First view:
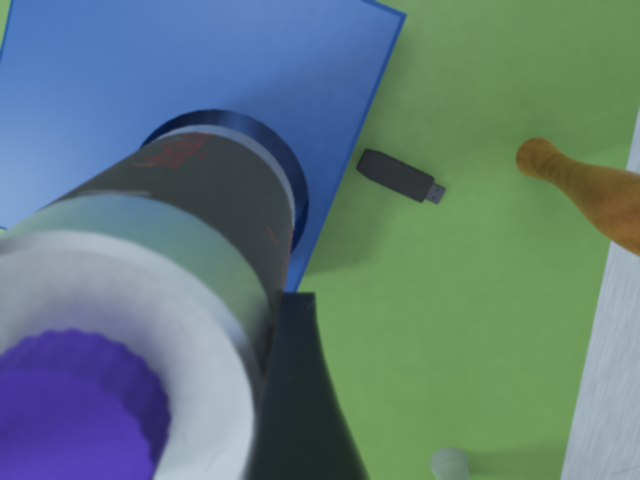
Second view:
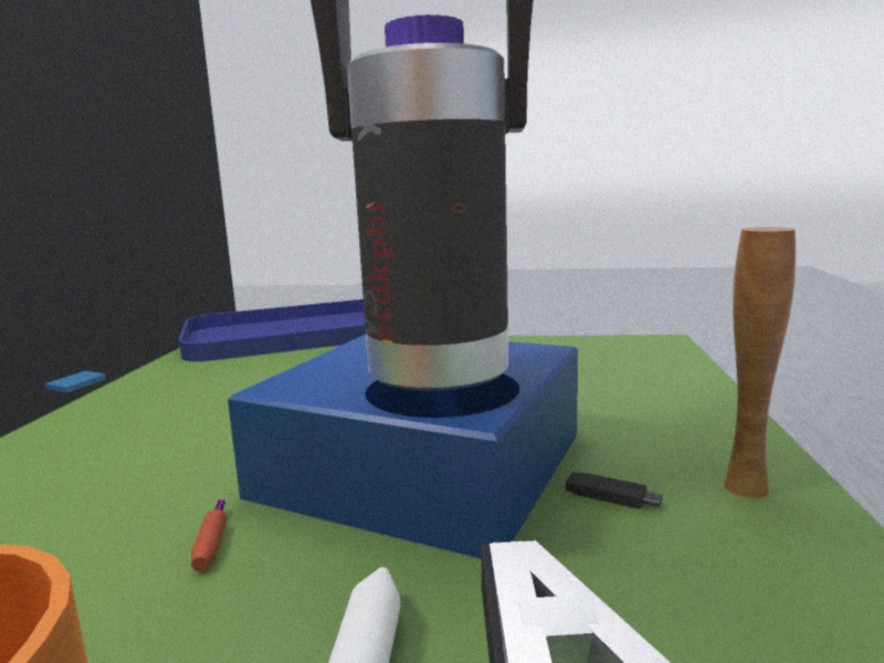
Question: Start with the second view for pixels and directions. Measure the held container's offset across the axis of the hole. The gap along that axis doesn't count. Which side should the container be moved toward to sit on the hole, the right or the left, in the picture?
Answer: right
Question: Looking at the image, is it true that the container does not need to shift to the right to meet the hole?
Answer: No
